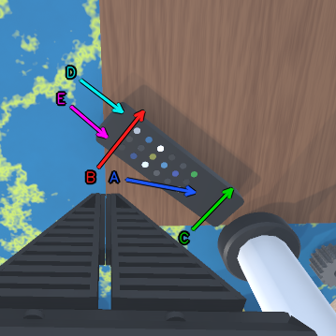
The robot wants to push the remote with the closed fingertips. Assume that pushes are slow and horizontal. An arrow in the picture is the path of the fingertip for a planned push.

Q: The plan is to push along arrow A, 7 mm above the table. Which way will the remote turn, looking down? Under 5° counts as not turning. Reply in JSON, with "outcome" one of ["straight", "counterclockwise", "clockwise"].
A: {"outcome": "counterclockwise"}

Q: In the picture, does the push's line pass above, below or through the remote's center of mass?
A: Below it

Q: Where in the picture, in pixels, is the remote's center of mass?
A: (170, 166)

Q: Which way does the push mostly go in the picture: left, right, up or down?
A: right
